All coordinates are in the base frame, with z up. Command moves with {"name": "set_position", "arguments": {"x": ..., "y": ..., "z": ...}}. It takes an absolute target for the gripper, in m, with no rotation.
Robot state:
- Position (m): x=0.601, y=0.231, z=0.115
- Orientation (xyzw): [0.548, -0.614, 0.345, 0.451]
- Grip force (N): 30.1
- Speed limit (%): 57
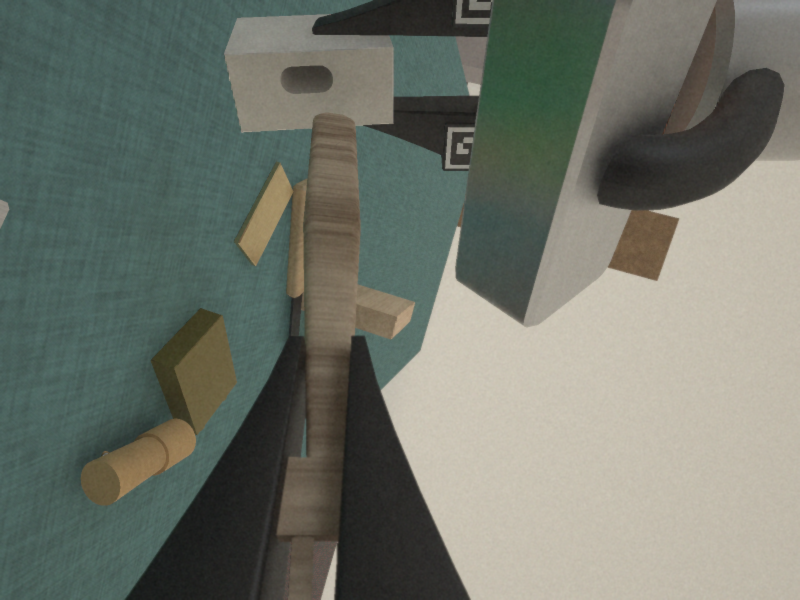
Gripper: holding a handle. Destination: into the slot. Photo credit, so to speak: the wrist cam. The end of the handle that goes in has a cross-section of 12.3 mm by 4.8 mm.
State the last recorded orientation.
[0.548, -0.614, 0.345, 0.451]
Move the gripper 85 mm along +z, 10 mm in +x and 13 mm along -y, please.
{"name": "set_position", "arguments": {"x": 0.611, "y": 0.218, "z": 0.200}}
